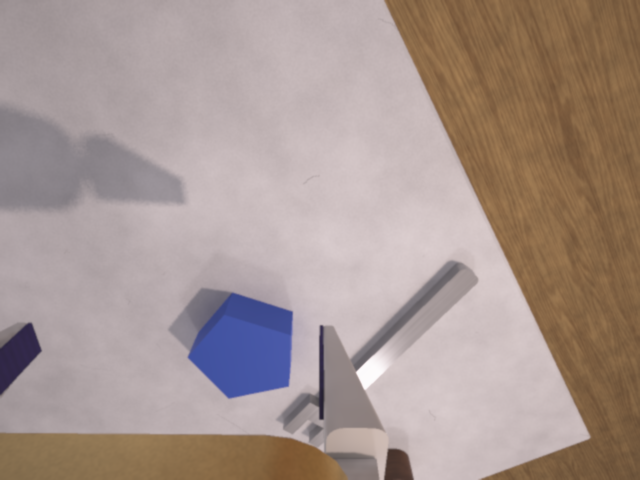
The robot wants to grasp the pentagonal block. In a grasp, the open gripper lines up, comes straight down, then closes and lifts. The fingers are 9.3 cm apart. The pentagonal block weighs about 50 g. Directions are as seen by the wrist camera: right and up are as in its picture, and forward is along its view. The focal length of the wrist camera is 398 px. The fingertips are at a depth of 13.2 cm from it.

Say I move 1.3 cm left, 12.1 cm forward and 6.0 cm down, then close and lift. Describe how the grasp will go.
A finger catches its edge, and pushes it aside.

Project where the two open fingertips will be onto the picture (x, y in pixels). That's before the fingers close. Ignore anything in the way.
(151, 384) and (298, 386)

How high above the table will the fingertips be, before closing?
0.9 cm
